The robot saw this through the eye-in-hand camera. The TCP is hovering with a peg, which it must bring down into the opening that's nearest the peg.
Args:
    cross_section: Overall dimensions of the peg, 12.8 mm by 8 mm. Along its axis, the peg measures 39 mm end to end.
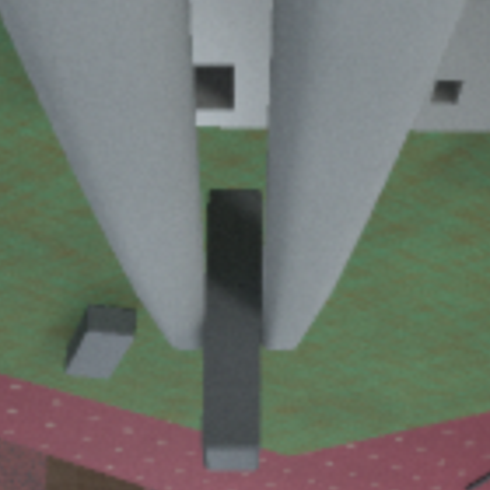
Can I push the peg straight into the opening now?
Not yet. Move the peg 5 mm to the left and 2 mm further from the camera. Then guide it straight in.

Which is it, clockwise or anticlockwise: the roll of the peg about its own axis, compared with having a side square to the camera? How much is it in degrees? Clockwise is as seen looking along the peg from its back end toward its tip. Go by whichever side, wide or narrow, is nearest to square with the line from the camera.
1° anticlockwise

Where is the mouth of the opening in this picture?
(207, 88)

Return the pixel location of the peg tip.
(235, 207)

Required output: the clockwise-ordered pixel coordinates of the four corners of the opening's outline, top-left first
(177, 63), (234, 64), (234, 111), (181, 110)

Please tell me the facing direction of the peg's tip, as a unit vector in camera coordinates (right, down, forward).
[0.01, -0.96, 0.28]

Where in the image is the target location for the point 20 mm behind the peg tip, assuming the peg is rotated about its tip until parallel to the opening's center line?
(233, 333)

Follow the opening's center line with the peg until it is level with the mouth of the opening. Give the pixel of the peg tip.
(237, 82)

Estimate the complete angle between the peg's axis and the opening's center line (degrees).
0
